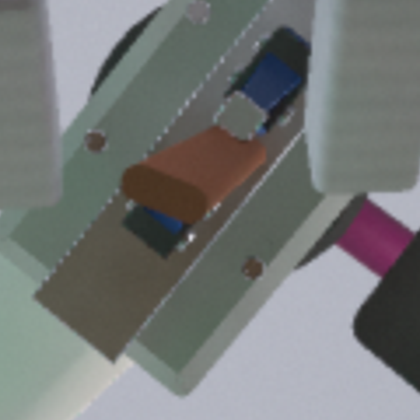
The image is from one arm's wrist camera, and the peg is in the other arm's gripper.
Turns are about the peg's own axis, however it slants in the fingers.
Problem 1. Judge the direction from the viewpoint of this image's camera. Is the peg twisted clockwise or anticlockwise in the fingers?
anticlockwise
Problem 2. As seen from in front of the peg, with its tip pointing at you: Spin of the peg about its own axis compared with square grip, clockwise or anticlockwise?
anticlockwise
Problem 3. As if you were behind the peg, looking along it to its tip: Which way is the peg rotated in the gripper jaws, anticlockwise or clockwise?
clockwise
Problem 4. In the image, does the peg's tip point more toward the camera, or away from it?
toward
